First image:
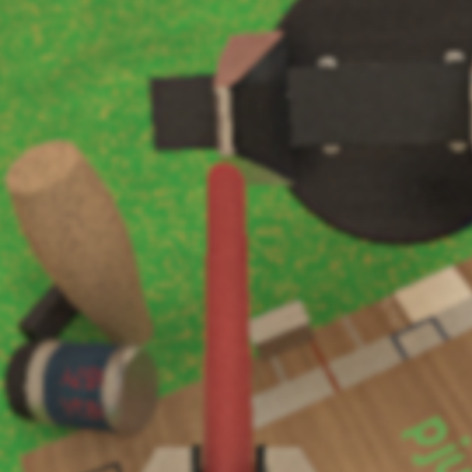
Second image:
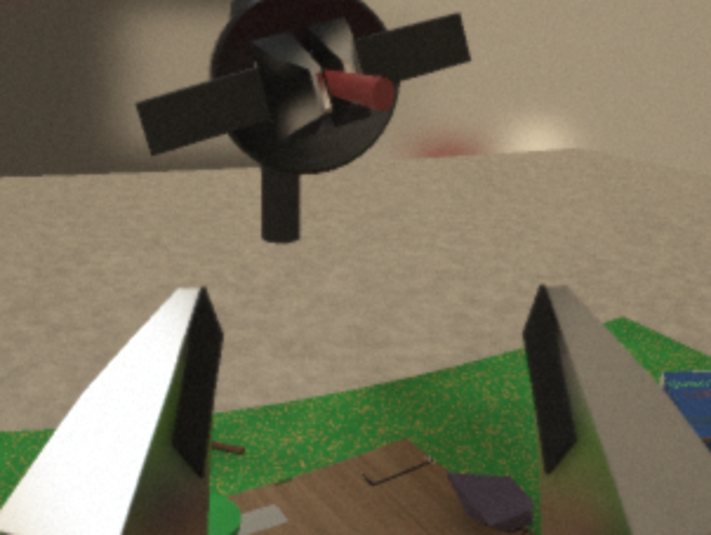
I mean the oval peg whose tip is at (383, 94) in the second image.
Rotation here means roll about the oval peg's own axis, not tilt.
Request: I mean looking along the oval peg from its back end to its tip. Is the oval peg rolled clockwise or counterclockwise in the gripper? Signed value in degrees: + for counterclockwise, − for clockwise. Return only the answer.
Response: 16.3
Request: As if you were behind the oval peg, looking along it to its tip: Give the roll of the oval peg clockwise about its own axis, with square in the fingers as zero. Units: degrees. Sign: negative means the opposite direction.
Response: -16.3
